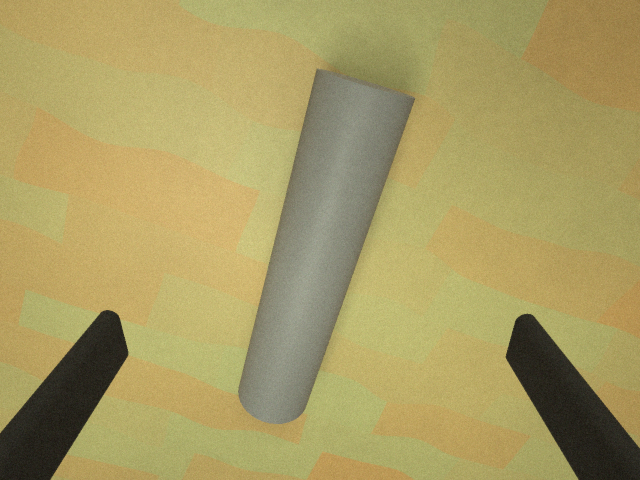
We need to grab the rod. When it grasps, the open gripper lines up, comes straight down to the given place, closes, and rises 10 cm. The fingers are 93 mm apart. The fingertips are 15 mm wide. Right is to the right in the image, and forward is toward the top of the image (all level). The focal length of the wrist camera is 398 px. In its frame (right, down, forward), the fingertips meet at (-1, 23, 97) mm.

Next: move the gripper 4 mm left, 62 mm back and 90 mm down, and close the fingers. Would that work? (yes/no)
yes

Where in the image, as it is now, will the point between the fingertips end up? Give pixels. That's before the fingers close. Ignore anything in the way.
(311, 317)
